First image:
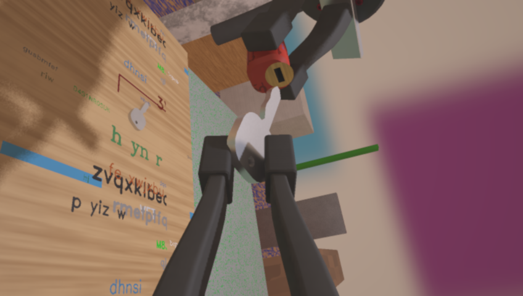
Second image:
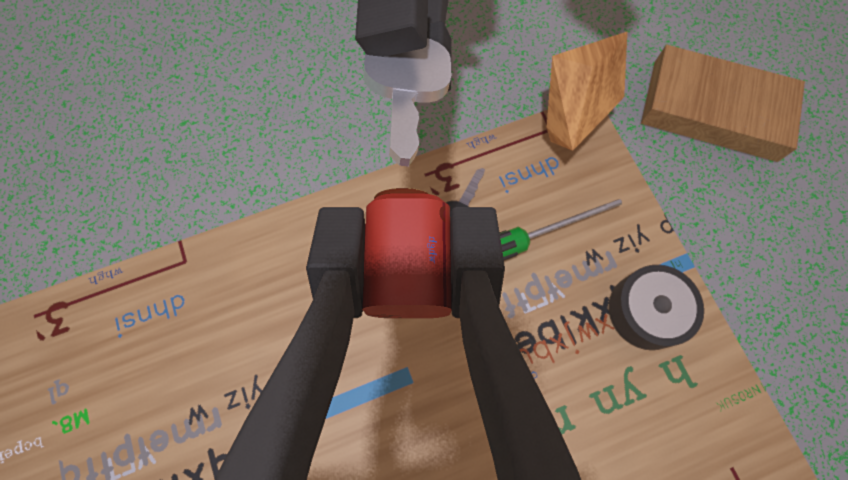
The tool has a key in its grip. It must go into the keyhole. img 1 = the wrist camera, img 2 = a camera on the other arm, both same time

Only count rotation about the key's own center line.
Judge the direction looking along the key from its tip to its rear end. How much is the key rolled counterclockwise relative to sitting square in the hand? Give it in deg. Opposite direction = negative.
-30

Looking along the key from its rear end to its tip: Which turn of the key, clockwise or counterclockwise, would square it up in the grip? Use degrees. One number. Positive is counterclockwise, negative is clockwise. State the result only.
-30
